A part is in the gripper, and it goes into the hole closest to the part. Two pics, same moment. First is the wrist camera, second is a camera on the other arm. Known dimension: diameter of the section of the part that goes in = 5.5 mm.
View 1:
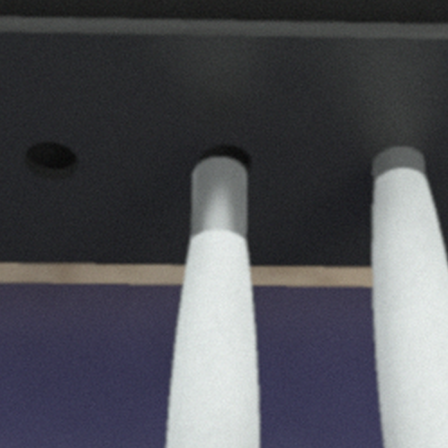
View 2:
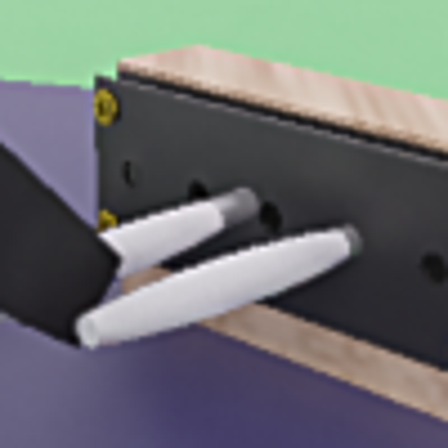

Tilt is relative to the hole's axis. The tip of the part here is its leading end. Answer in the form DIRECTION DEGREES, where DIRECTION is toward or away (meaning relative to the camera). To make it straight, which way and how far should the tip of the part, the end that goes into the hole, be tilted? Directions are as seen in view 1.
away 5
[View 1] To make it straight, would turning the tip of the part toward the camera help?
No
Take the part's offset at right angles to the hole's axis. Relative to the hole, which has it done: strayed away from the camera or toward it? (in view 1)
toward
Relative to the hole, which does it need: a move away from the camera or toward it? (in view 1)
away
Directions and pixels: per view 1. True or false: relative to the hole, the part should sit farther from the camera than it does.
True
